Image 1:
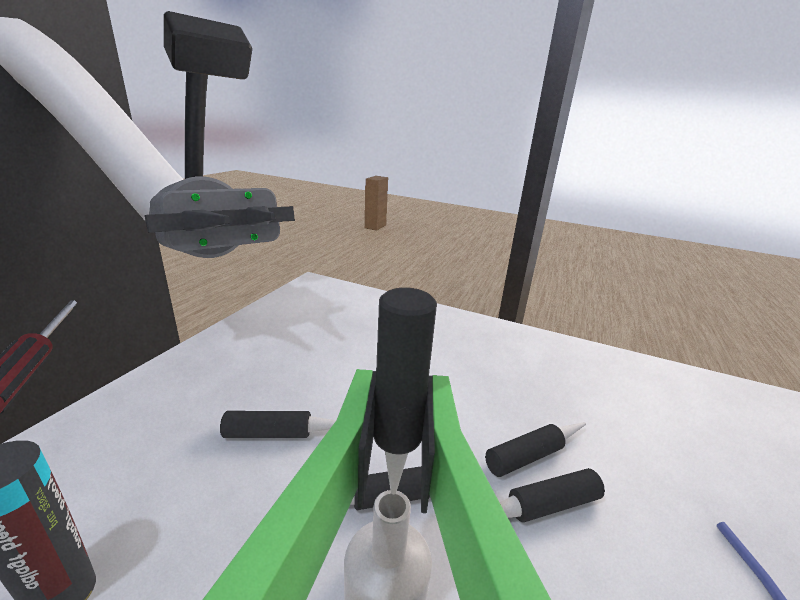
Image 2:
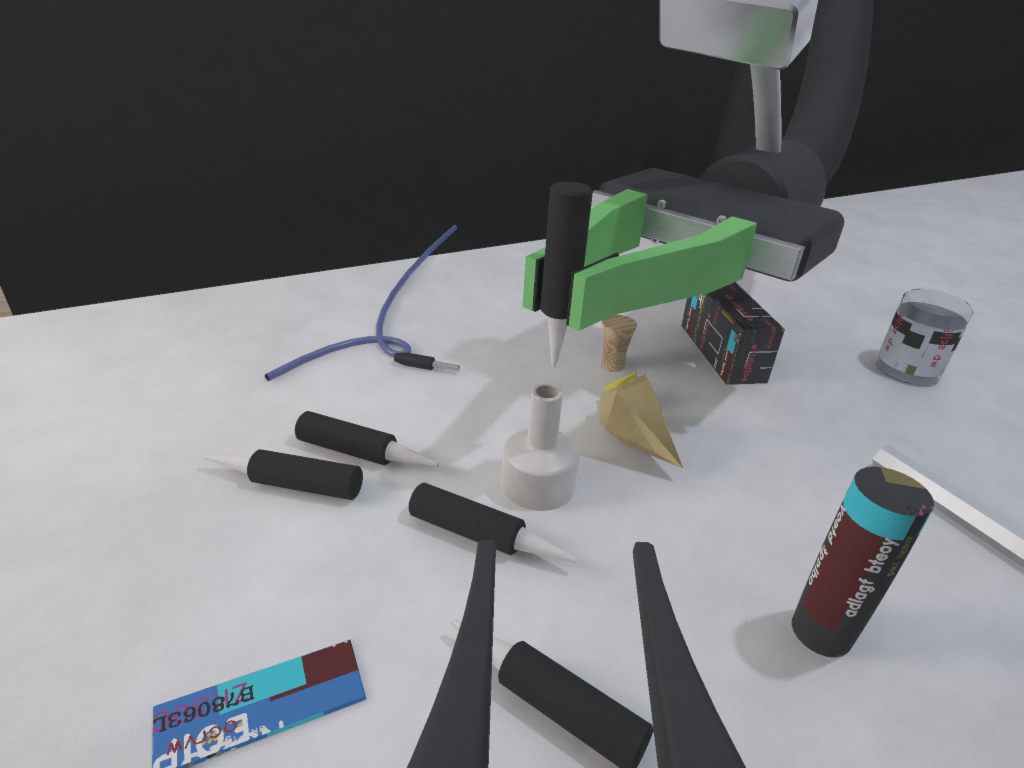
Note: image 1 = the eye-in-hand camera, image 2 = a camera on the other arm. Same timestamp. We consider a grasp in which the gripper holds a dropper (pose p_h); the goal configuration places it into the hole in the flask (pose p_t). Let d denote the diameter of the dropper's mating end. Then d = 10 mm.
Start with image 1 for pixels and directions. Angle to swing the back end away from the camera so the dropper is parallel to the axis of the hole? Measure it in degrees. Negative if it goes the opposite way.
0

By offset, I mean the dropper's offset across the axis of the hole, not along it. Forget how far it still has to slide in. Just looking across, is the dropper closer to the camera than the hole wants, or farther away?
closer

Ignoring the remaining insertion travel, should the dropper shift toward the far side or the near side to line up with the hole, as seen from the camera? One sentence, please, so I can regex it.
It should shift toward the far side.
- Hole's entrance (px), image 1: (392, 505)
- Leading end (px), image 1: (393, 491)
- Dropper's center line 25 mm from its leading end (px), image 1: (397, 441)
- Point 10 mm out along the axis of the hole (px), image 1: (393, 487)
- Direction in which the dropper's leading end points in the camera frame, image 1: [-0.07, 0.90, 0.44]
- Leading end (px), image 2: (553, 366)
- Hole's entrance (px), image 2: (547, 391)
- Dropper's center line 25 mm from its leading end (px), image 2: (558, 315)
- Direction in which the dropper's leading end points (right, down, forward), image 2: [-0.05, 0.84, 0.54]
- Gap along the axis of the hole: 12 mm
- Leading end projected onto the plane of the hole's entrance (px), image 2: (551, 388)
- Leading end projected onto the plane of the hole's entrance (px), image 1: (391, 513)
